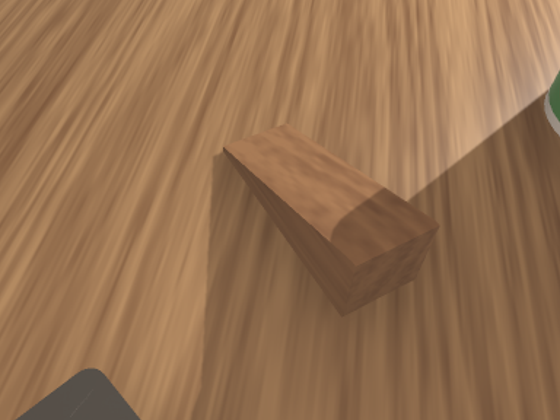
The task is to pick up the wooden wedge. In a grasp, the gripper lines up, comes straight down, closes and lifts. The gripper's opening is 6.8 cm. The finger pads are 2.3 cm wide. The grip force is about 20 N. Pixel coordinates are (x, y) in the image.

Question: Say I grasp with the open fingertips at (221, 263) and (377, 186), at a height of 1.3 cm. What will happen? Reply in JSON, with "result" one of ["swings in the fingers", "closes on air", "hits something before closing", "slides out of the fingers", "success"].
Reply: {"result": "success"}
